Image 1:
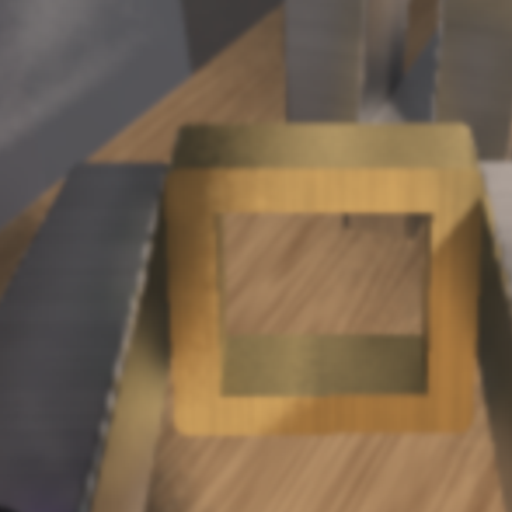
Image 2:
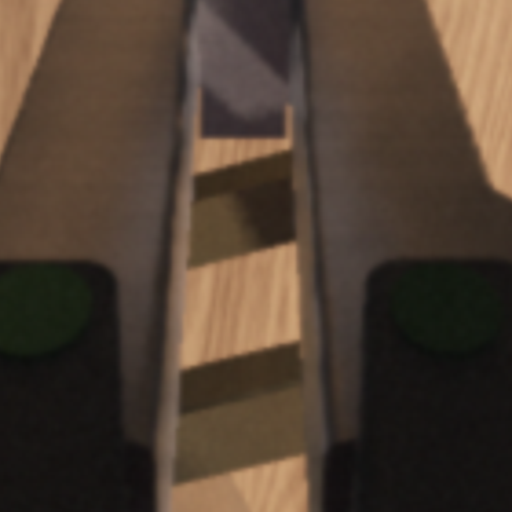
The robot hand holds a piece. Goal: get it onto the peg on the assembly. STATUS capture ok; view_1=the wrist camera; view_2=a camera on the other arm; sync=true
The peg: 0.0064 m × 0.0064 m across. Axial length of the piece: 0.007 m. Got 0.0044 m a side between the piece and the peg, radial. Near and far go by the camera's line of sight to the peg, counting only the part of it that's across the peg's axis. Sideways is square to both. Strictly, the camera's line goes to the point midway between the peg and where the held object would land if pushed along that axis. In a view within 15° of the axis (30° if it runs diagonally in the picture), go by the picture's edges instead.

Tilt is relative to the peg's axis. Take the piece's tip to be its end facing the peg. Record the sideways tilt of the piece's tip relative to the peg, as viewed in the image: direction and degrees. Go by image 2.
Left, 20°
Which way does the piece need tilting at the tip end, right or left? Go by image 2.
Right
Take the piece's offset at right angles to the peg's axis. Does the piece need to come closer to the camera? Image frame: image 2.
No.
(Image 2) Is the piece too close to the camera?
Yes.
